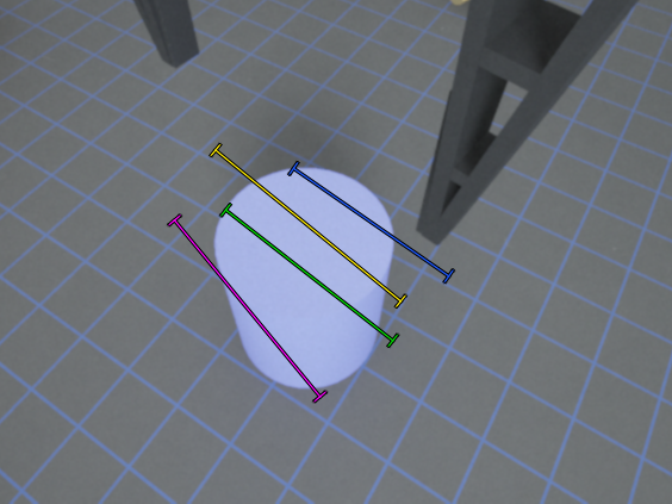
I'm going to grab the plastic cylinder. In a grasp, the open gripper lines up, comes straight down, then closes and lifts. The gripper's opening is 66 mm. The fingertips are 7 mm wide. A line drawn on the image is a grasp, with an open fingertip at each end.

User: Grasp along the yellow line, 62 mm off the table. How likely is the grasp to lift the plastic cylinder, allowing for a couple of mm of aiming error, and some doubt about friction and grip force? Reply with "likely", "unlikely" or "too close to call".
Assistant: unlikely
